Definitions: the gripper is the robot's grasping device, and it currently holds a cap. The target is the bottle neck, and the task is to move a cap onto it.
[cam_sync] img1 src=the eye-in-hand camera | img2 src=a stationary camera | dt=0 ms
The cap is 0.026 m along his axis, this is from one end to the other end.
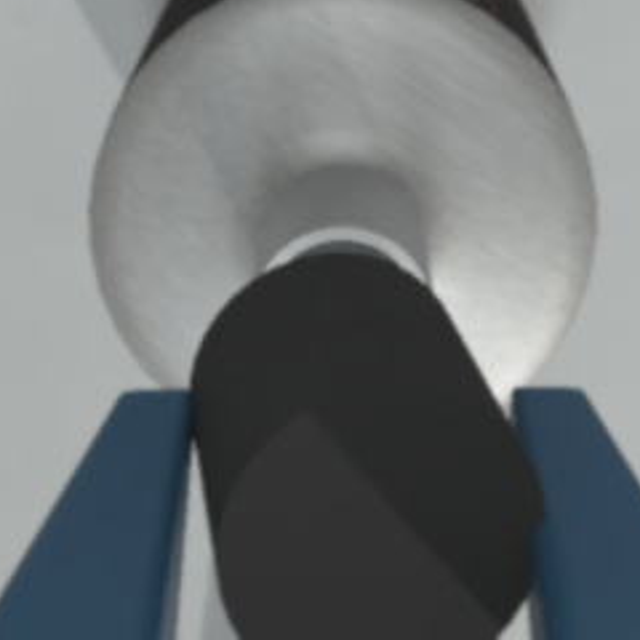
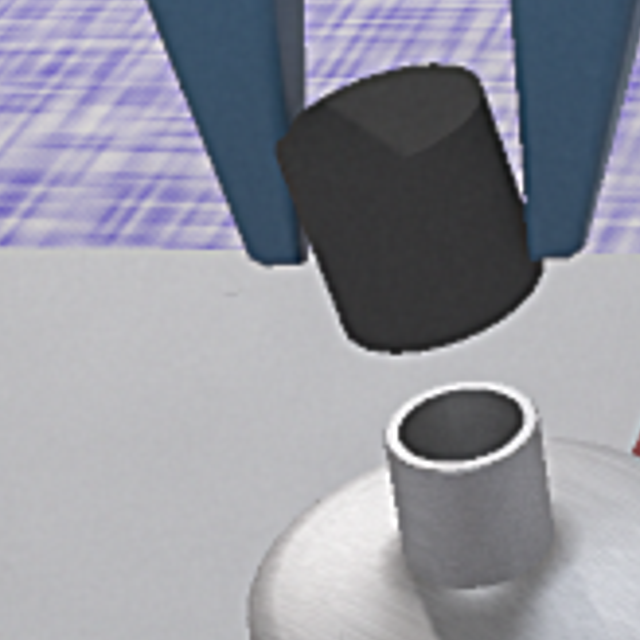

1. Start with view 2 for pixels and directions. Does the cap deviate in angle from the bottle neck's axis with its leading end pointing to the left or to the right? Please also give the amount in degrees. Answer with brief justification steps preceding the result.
Leading end at [443, 294]
20 mm back along its center line: [393, 157]
If it were straight, that would be at [422, 154]
The difference has a component of 29.6 px to the left
At about 8.33 px/mm, that's 29.6 / 8.33 = 3.6 mm
Its rear end leans asin(3.6 / 20) = 10° that way, so its leading end points to the right
So: 10° right
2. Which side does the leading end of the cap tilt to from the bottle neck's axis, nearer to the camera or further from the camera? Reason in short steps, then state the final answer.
If it were straight, the cap would be seen about 58° from end-on
It's seen about 62° from end-on
Its rear end leans 62 - 58 = 4° further from the camera, so its leading end points nearer to the camera
So: Nearer
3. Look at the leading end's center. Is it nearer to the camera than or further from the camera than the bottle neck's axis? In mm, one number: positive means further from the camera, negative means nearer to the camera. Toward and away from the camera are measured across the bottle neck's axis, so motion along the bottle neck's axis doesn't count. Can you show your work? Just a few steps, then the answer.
View 2: leading end at [443, 294], bottle neck at [461, 424]
View 1: leading end at [328, 384], bottle neck at [342, 312]
Let g be the gap along the axis, d the offset away from view 2's camera, and s the offset to the right in view 2
s ≈ 0.3 mm
In view 2 it looks 16.3 mm out along the axis: 0.83 g + 0.56 d = 16.3
In view 1 it looks 6.4 mm out along the axis: 0.43 g + 0.87 d + 0.24 s = 6.4
Solving: g = 22.1 mm, d = -3.7 mm
So: -3.7
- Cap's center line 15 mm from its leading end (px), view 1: [358, 470]
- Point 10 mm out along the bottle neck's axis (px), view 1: [341, 356]
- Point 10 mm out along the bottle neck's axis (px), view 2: [451, 360]
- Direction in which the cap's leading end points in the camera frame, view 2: [0.26, 0.86, 0.43]
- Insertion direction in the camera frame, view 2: [0.08, 0.88, 0.46]
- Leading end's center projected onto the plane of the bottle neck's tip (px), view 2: [466, 440]
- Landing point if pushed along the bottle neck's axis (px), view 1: [330, 283]
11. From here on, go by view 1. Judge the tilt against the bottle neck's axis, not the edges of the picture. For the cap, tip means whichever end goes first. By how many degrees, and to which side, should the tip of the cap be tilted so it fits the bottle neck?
11° to the right
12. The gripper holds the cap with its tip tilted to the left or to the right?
The tip is tilted to the left.
